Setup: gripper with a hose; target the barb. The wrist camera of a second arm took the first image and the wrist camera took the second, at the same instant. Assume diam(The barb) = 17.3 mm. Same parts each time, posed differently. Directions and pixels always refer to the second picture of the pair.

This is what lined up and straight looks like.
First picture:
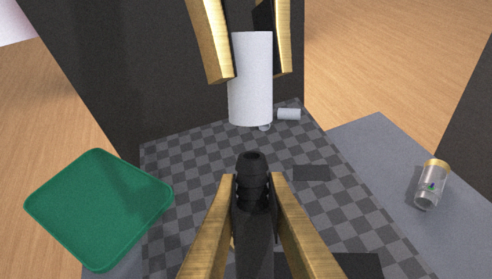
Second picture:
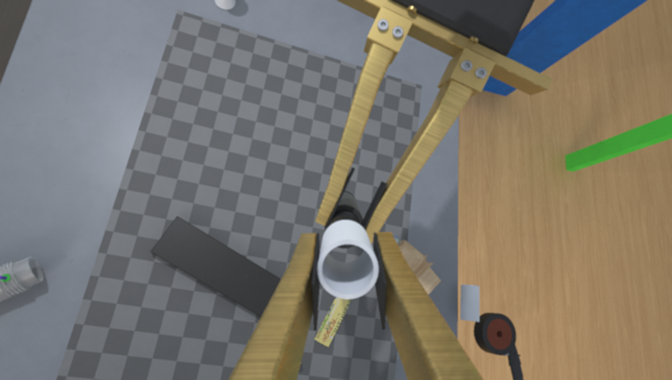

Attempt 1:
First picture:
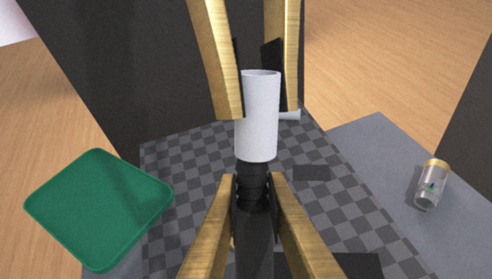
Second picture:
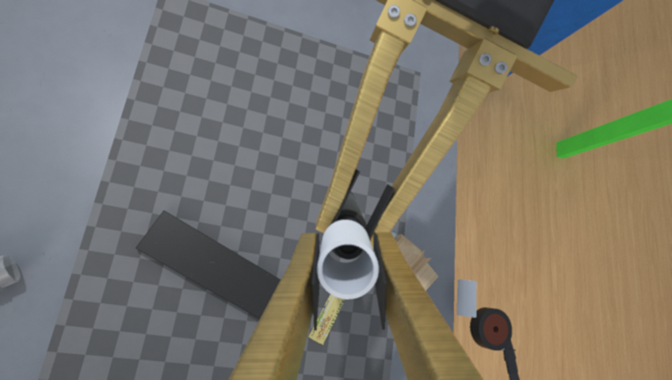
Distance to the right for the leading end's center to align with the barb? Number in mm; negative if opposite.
1.2
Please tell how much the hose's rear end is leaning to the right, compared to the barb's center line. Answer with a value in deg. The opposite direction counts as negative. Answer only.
-1
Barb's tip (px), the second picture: [348, 245]
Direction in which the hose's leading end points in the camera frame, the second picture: [0.00, -0.09, 1.00]
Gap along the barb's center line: 1.2 mm

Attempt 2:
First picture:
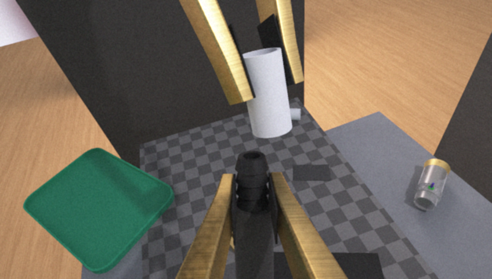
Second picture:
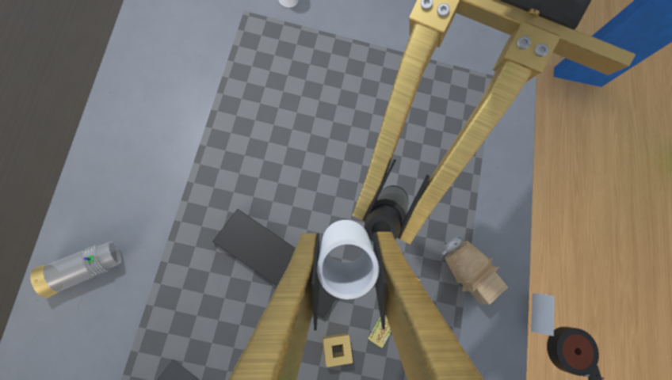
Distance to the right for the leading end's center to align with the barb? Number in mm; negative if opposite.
14.9
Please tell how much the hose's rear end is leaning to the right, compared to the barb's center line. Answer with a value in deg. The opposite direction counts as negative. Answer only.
11
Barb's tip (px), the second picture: [381, 229]
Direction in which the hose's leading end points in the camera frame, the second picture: [0.00, -0.09, 1.00]
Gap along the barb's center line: 10.0 mm

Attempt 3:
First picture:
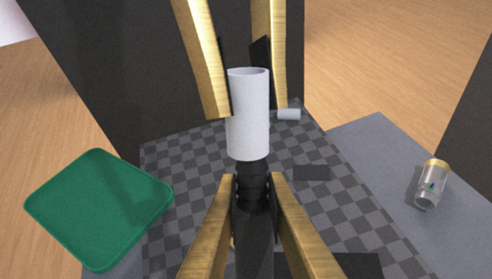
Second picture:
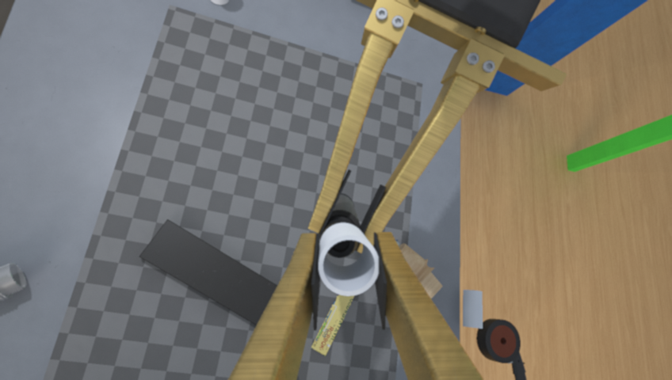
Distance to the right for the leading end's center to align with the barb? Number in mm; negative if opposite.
-1.4
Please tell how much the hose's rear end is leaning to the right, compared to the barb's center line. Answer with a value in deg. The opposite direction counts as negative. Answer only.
2
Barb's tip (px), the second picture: [339, 243]
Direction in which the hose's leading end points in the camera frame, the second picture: [-0.03, -0.02, 1.00]
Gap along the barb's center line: 2.1 mm

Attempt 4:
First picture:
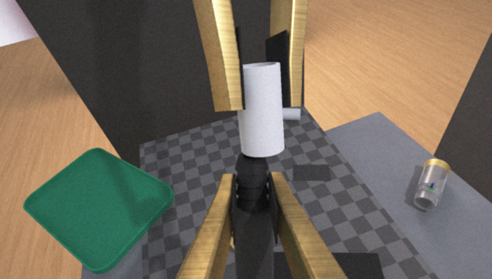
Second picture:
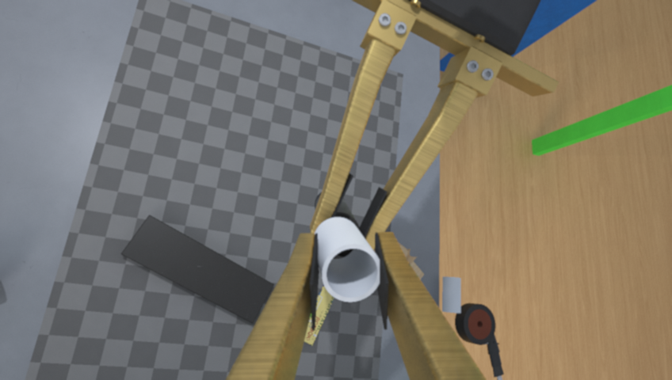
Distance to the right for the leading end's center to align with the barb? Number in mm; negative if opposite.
2.0
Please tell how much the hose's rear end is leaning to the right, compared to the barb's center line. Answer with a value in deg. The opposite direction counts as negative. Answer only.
3
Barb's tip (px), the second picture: [344, 248]
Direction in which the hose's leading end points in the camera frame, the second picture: [-0.13, -0.16, 0.98]
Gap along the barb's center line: 4.6 mm
